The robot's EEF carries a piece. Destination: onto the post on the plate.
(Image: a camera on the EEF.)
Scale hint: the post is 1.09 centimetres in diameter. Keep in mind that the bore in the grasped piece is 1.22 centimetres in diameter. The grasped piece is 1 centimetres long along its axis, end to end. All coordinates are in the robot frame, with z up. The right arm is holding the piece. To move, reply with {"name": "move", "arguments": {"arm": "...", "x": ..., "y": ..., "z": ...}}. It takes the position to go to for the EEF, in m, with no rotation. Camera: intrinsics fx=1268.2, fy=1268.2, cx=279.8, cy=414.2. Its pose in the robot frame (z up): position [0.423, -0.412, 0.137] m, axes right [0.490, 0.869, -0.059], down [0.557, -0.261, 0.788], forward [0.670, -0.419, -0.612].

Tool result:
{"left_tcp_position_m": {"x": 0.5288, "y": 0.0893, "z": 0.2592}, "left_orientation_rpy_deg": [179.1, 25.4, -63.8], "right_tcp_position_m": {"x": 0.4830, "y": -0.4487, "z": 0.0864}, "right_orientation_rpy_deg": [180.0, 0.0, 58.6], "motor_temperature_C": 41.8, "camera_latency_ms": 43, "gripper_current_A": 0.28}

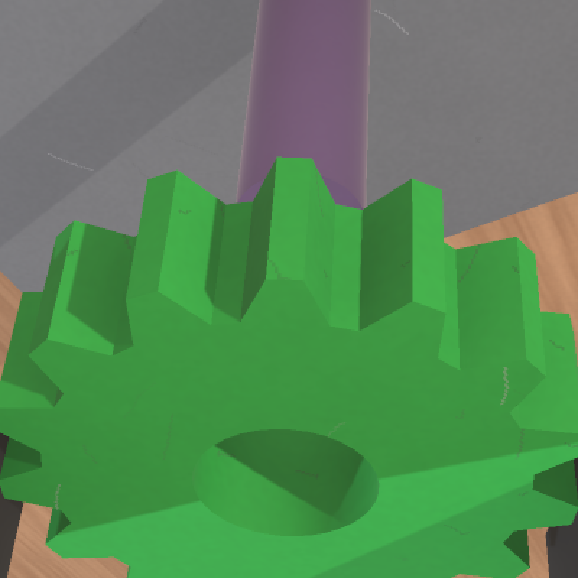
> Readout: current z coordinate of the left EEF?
0.2592 m
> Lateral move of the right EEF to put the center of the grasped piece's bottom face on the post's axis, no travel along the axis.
{"name": "move", "arguments": {"arm": "right", "x": 0.4873, "y": -0.4517, "z": 0.0864}}
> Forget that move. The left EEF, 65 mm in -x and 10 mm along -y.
{"name": "move", "arguments": {"arm": "left", "x": 0.4638, "y": 0.0793, "z": 0.2592}}
